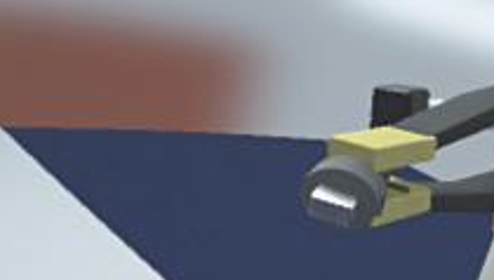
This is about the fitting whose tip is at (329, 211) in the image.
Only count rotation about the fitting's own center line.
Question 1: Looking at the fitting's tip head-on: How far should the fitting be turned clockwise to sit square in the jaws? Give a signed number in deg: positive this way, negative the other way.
-11.7

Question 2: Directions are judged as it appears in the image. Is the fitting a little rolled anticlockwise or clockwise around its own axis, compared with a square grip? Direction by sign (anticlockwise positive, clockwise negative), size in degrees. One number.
-11.7

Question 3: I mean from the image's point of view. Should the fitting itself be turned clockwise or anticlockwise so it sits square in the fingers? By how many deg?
Anticlockwise, 11.7°

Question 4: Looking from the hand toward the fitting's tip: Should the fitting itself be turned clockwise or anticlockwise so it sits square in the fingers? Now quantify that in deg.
Clockwise, 11.7°
